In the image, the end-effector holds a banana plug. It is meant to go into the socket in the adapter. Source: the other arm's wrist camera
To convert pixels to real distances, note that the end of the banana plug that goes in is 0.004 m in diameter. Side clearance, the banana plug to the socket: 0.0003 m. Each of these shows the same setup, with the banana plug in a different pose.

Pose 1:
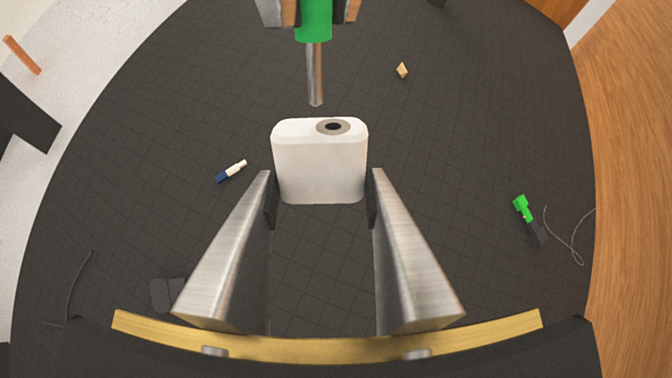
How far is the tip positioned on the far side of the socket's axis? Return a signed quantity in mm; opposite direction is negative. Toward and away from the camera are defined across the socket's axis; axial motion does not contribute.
2.4
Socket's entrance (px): [333, 126]
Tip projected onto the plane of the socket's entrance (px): [316, 122]
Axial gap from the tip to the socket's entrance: 5.8 mm

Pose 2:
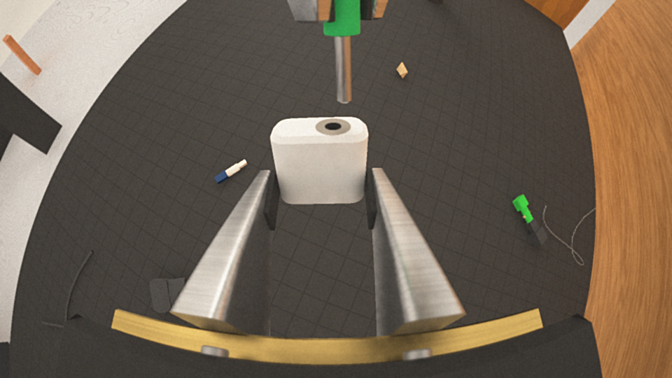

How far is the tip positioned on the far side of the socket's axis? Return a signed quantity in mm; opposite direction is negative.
1.7
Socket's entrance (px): [333, 126]
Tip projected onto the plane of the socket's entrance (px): [344, 123]
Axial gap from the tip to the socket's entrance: 6.6 mm

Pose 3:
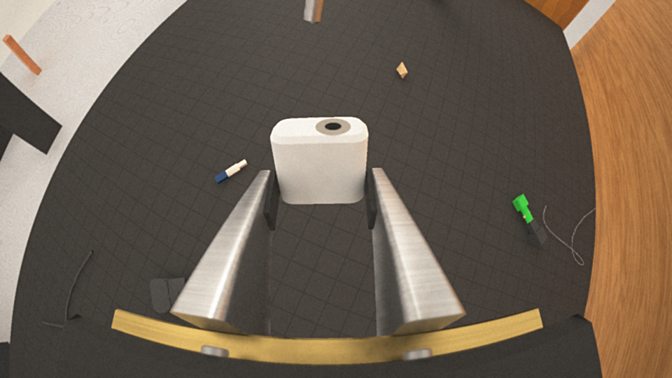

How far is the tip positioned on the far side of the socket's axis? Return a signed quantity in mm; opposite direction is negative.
-0.6
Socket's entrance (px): [333, 126]
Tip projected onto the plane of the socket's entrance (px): [317, 128]
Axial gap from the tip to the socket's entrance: 27.6 mm

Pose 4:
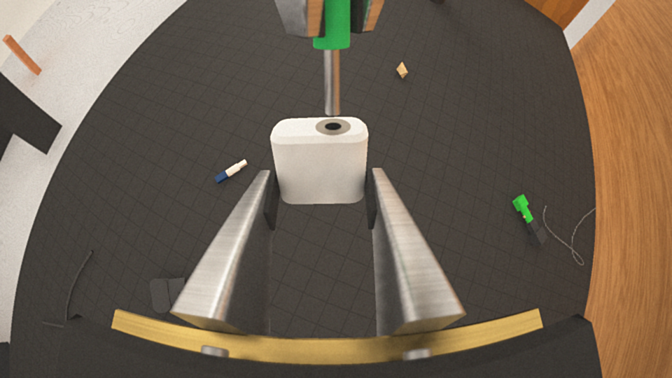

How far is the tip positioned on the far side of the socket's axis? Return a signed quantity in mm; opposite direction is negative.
0.0
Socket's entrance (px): [333, 126]
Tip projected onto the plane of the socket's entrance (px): [333, 126]
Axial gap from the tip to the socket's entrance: 3.6 mm

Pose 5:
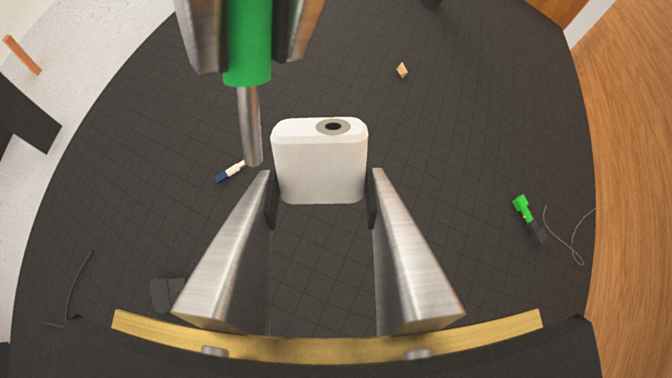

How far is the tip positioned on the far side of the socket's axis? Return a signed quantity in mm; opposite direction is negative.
-16.3
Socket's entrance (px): [333, 126]
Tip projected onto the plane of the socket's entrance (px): [256, 172]
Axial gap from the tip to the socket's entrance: 2.5 mm

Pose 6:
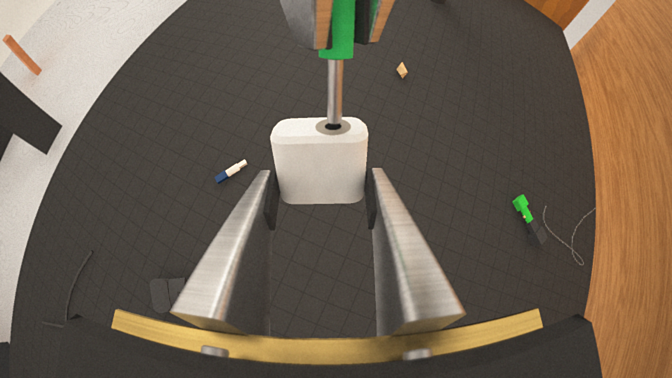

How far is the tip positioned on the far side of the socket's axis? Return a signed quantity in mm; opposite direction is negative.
1.3
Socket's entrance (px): [333, 126]
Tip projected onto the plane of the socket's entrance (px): [334, 124]
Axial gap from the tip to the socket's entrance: 0.3 mm

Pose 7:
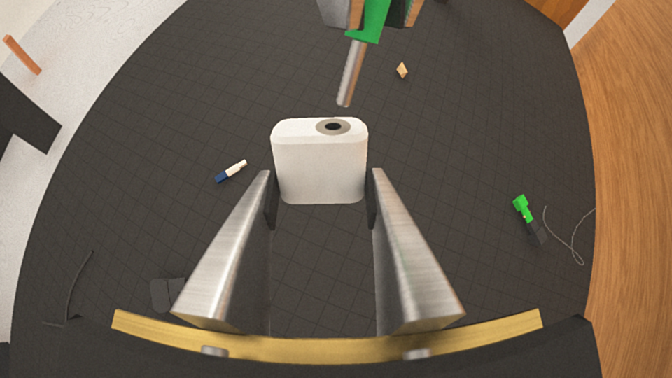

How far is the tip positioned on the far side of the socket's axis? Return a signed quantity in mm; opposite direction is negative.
2.0
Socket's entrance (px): [333, 126]
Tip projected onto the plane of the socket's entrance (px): [342, 122]
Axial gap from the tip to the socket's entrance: 5.3 mm

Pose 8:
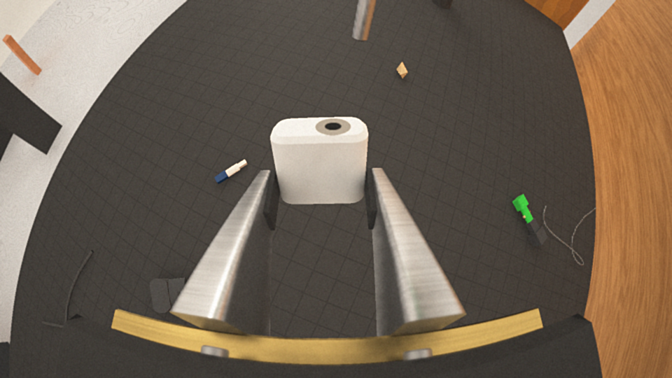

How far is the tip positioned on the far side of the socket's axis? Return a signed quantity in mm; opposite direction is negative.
4.1
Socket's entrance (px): [333, 126]
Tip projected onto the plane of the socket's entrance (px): [357, 119]
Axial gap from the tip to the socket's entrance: 22.6 mm
